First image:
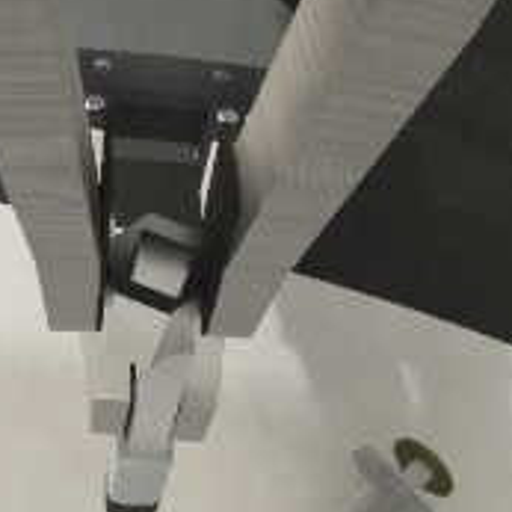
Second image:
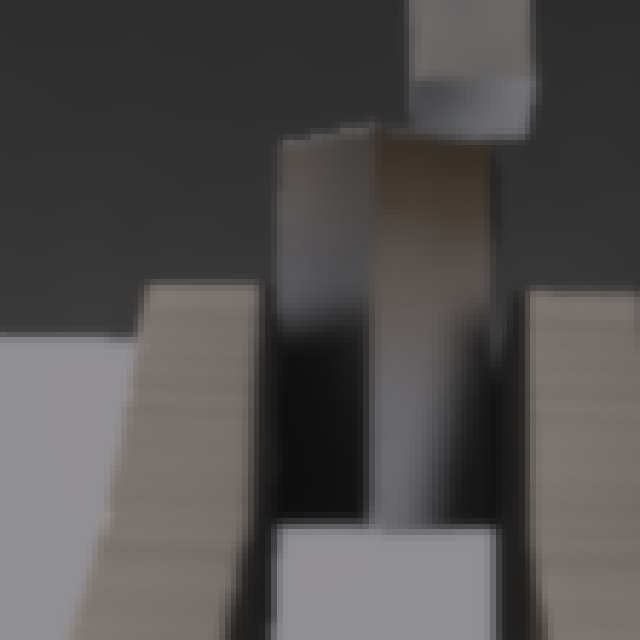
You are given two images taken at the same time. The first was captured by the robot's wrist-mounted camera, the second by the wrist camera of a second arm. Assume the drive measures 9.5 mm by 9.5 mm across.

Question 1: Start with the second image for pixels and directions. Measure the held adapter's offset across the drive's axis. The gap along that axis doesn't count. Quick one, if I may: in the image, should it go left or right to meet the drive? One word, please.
right
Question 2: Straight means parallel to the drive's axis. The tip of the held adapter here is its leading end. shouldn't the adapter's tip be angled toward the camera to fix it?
no
